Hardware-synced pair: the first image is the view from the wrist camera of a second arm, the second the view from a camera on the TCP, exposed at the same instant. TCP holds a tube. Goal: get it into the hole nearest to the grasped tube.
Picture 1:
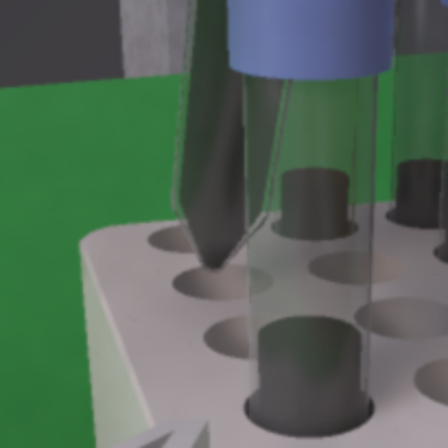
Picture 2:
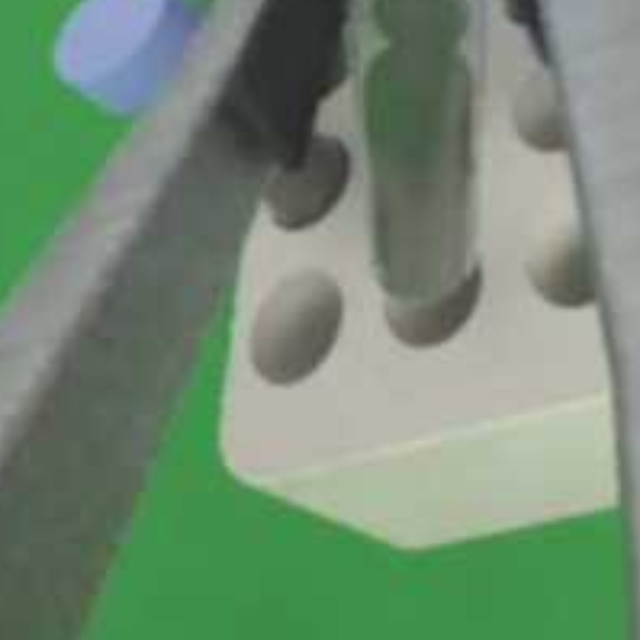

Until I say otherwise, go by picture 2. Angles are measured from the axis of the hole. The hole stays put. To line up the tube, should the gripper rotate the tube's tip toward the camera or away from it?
Rotate the tip 20° toward the camera.
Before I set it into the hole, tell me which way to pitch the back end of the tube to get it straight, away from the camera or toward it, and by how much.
Away from the camera by 20°
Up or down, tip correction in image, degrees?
Up 19°
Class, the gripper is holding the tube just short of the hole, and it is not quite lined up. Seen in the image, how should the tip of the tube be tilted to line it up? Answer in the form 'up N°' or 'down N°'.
up 19°
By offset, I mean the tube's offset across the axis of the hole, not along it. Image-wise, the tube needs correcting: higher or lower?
Higher
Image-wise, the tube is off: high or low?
Low
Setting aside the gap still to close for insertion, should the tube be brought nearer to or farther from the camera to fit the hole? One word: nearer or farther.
farther
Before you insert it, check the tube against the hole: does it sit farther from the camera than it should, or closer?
Closer
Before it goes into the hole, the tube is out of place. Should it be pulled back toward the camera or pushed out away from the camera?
Pushed out
